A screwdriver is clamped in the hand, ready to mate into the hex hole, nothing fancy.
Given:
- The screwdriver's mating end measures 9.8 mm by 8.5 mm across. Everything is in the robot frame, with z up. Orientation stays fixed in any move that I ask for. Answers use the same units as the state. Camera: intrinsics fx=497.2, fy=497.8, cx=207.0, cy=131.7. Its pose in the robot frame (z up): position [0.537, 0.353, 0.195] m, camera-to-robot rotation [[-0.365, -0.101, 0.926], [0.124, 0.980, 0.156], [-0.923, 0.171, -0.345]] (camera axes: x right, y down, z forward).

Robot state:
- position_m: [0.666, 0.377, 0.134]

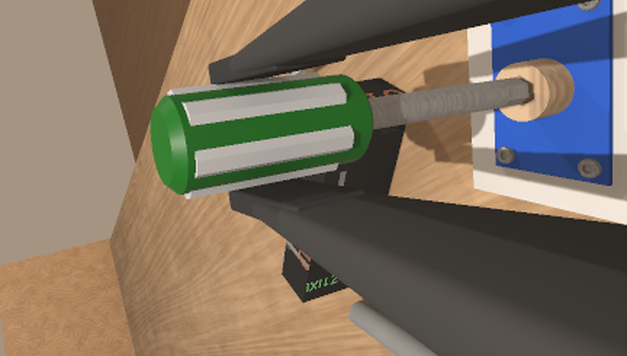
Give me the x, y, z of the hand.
[0.666, 0.377, 0.134]
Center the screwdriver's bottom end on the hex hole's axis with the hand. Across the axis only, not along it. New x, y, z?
[0.668, 0.378, 0.134]
